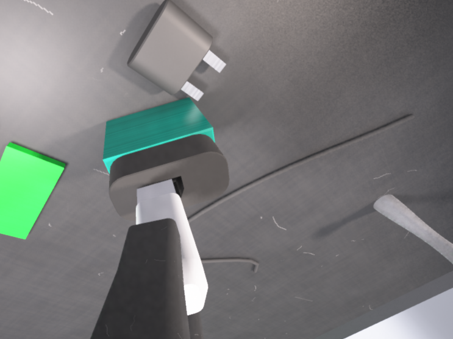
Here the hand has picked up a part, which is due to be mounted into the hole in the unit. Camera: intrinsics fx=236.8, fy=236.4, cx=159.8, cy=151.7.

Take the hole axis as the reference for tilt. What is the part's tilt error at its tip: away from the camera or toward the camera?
The tip is off by 9.8° away from the camera.
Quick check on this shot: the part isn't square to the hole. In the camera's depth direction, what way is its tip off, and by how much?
Away from the camera, 9.8°
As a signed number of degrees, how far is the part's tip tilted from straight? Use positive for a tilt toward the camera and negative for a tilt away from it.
-9.8°
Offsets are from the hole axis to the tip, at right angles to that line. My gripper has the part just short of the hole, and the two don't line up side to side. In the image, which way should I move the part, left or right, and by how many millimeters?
Right, 4.6 mm
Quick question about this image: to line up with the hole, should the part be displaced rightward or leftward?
It should be displaced rightward.
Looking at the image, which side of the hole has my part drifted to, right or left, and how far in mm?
Left, 4.6 mm
